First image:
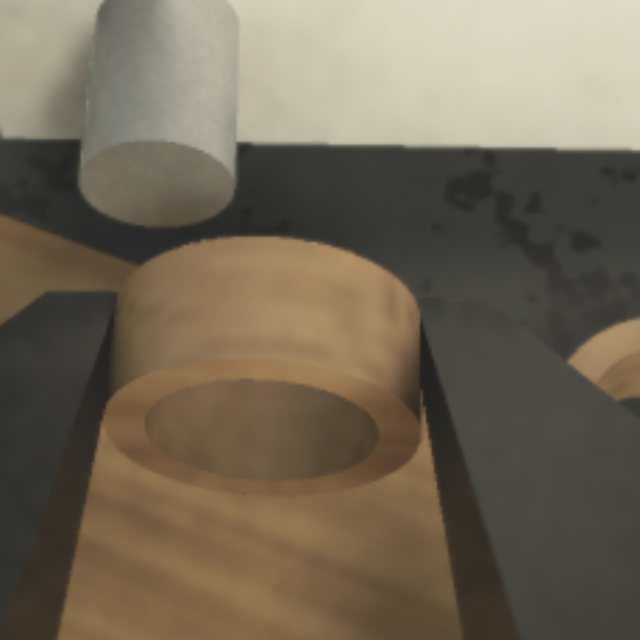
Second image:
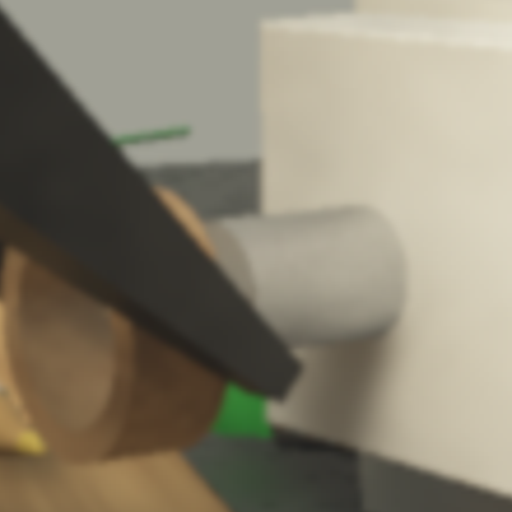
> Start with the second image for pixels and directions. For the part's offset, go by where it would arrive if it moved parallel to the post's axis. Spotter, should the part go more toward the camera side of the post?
No
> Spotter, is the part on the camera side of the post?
Yes
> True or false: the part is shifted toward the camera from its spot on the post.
True
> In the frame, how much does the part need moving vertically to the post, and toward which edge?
2.2 mm, toward the top edge
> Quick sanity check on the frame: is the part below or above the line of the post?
Below
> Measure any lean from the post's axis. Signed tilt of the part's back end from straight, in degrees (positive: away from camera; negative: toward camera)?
+2°
